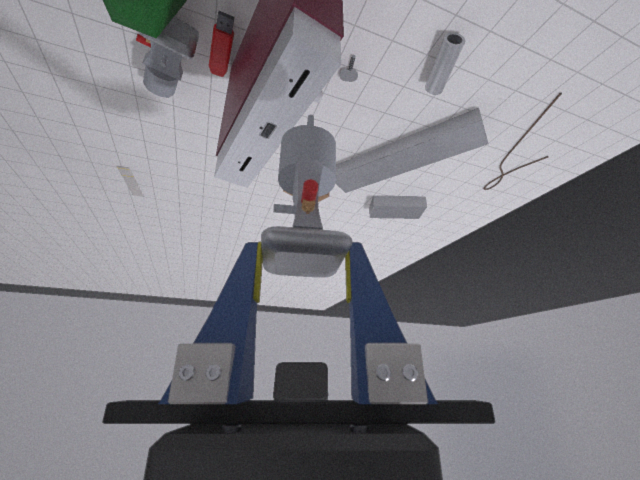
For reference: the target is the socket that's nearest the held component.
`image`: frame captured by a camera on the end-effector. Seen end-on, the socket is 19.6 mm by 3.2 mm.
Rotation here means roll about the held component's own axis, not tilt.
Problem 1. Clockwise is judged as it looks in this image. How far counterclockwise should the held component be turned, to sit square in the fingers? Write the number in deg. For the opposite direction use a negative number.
8
